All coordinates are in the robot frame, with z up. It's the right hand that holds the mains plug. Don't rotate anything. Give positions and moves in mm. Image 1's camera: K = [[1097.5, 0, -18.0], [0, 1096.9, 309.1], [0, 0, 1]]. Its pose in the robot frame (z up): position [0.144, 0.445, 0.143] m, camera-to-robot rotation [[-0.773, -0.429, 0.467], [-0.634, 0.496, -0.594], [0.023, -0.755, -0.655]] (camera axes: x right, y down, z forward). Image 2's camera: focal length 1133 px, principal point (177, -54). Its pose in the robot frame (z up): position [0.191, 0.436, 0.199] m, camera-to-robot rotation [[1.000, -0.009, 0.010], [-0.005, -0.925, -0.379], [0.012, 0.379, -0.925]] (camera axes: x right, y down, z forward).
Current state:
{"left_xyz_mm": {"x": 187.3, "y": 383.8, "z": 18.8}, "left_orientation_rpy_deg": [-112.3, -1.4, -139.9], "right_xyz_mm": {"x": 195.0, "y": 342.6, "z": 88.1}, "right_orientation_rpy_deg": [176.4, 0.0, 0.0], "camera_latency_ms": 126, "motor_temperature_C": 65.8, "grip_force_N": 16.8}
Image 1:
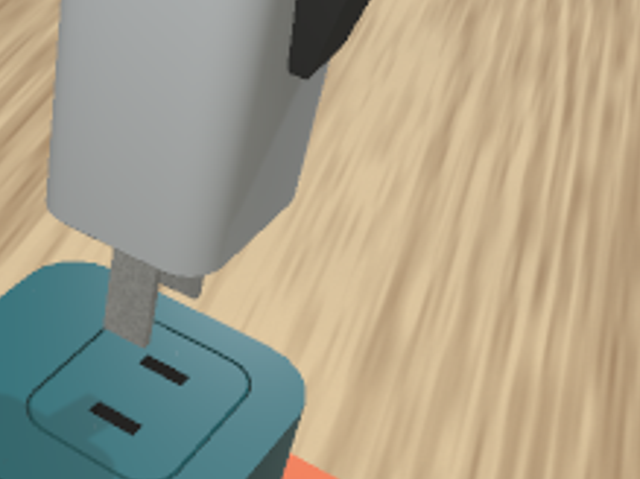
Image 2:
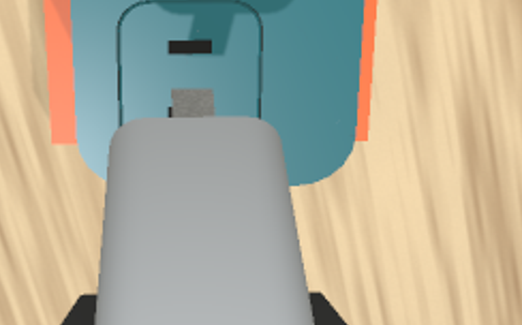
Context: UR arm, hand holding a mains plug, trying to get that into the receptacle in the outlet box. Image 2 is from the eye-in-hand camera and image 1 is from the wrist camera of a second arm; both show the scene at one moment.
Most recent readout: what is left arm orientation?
[-112.3, -1.4, -139.9]
